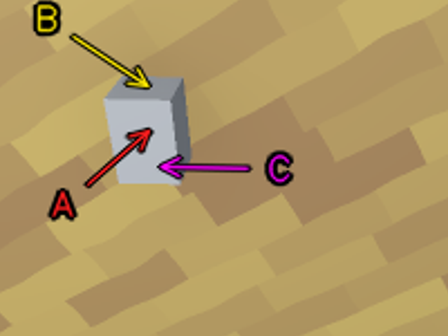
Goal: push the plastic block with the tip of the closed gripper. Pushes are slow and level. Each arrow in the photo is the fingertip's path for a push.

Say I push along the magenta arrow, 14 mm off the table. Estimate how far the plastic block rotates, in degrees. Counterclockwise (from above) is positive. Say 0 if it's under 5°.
-44
